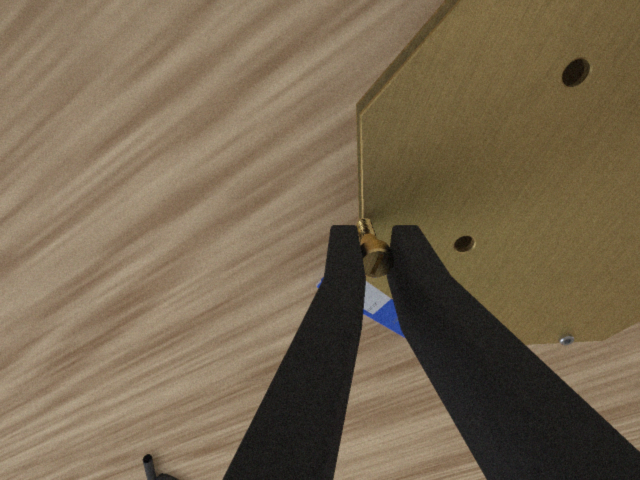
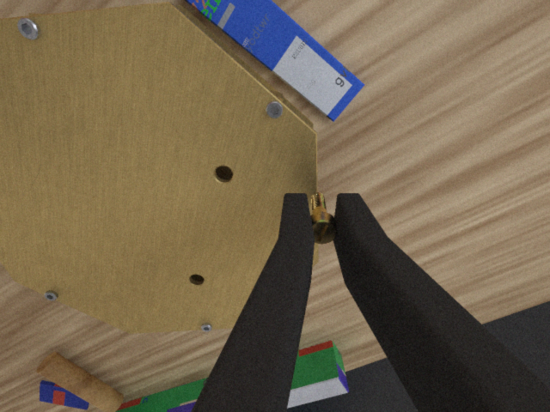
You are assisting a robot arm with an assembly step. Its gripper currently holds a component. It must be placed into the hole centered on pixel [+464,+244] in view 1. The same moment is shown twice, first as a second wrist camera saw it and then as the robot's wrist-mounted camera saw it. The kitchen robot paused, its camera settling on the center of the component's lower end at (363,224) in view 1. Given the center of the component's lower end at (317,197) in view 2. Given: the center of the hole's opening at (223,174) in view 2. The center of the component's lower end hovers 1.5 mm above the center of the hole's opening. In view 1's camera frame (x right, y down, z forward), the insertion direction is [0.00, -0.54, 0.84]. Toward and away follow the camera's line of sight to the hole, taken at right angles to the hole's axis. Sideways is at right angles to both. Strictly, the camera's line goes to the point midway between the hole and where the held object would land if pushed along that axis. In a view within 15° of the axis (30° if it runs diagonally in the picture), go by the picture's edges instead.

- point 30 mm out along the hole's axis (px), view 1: (504,308)
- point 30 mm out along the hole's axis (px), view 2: (207,220)
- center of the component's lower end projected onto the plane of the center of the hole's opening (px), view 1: (363,222)
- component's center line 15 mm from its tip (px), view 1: (372,250)

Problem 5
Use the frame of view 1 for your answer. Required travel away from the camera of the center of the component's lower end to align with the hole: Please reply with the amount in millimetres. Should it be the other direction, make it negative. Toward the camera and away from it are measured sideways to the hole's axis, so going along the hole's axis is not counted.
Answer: 23.4
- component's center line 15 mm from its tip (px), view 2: (320,220)
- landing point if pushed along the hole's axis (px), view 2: (317,195)

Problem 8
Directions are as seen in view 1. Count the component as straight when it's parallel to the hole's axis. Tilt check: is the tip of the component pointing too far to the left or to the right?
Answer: left

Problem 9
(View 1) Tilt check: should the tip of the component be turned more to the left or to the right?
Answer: right
